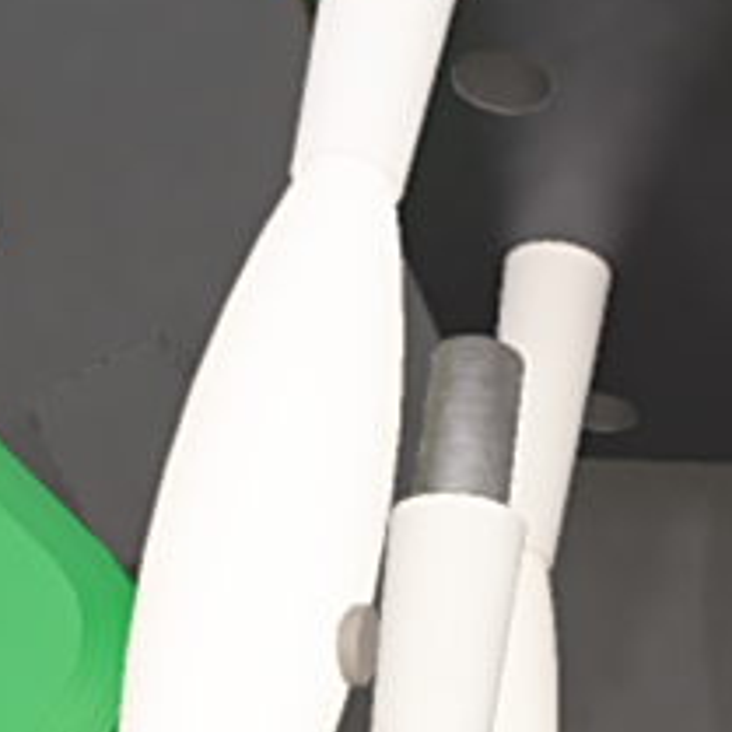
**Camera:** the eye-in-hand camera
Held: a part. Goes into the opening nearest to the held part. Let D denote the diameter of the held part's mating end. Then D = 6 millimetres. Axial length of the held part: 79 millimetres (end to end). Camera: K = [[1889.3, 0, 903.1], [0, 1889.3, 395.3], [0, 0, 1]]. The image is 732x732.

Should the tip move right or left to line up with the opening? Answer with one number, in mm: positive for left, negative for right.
1.6
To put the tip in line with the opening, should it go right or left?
Left
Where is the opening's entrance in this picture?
(502, 82)
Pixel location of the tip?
(479, 358)
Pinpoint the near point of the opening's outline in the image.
(507, 53)
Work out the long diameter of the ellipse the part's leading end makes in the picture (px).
92 px
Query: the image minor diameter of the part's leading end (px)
44 px
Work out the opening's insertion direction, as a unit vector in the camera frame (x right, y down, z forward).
[0.04, -0.87, 0.48]
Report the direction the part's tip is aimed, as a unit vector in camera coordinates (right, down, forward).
[0.00, -0.88, 0.48]
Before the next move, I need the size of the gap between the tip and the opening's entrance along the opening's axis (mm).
22.1 mm
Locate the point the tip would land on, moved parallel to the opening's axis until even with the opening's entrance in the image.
(524, 89)
